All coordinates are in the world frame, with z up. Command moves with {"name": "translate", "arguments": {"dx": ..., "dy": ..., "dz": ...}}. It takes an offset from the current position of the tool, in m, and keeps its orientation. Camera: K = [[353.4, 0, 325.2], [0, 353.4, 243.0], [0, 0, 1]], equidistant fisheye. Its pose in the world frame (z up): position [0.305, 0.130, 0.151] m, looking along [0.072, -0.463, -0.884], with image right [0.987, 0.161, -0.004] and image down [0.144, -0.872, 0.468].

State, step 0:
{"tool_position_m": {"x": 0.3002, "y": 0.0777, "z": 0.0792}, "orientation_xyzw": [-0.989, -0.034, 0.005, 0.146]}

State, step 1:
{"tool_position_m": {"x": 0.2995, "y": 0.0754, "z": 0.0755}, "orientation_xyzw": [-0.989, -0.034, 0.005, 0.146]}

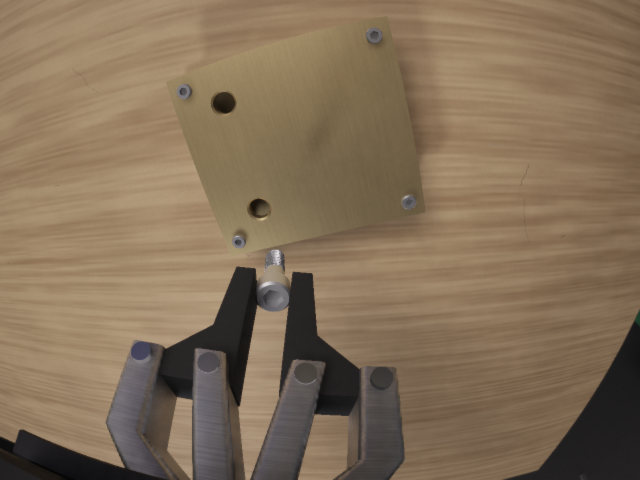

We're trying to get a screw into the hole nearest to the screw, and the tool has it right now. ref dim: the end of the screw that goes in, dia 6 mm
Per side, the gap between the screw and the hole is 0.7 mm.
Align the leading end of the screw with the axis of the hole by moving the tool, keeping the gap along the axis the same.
{"name": "translate", "arguments": {"dx": -0.0089, "dy": 0.0071, "dz": 0.0000}}
